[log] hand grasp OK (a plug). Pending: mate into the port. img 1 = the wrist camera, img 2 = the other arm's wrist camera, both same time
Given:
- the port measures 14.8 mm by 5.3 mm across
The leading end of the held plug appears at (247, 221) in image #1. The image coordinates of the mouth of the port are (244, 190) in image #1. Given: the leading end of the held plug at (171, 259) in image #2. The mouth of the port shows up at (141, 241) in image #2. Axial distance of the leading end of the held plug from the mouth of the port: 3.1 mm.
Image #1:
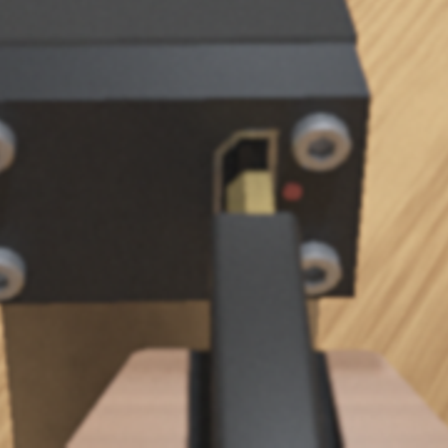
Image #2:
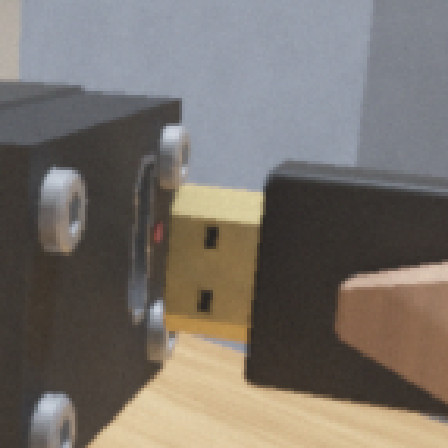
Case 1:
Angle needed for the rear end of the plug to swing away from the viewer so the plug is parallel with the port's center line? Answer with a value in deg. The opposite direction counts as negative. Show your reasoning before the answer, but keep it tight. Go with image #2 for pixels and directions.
Leading end at (171, 259)
10 mm back along its center line: (272, 273)
If it were straight, that would be at (273, 270)
The difference has a component of 0.3 px toward the viewer
At about 1.58 px/mm, that's 0.3 / 1.58 = 0.2 mm
Its rear end leans asin(0.2 / 10) = 1° that way, so its leading end points away from the viewer
=> 1
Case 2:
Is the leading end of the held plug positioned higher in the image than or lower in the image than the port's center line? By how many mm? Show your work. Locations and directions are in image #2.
Leading end at (171, 259), port at (141, 241)
Gap along the axis ≈ 3.1 mm
Pushed straight in, it lands at (140, 256)
Its miss has a component of 15.1 px toward the bottom of the picture
Scale that way ≈ 10.39 px/mm
Offset = 15.1 / 10.39 = 1.5 mm
=> 1.5 mm lower
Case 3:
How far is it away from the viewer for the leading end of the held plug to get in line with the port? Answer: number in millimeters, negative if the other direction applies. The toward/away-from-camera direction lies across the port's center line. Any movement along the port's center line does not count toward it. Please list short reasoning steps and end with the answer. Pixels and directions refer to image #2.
Image #2: leading end at (171, 259), port at (141, 241)
Image #1: leading end at (247, 221), port at (244, 190)
Let g be the gap along the axis, d the offset away from image #2's camera, and s the offset downward in image #2
s ≈ 1.5 mm
In image #2 it looks 3.1 mm out along the axis: 0.97 g + 0.24 d = 3.1
In image #1 it looks 0.0 mm across the axis (right is positive): 0.95 d - 0.3 s = 0.0
Solving: g = 3.1 mm, d = 0.5 mm
=> -0.5
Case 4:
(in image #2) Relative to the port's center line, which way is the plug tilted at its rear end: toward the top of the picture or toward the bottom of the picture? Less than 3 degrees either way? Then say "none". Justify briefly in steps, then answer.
Leading end at (171, 259)
10 mm back along its center line: (272, 273)
If it were straight, that would be at (273, 270)
The difference has a component of 3.4 px toward the bottom of the picture
At about 10.66 px/mm, that's 3.4 / 10.66 = 0.3 mm
Its rear end leans asin(0.3 / 10) = 2° that way, so its leading end points toward the top of the picture
=> none
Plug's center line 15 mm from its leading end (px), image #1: (254, 337)
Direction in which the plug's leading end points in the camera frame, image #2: [-0.94, -0.16, 0.30]
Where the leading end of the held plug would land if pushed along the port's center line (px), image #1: (245, 201)
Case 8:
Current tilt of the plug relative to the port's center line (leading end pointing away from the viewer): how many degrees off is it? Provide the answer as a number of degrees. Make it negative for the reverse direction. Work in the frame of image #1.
-1
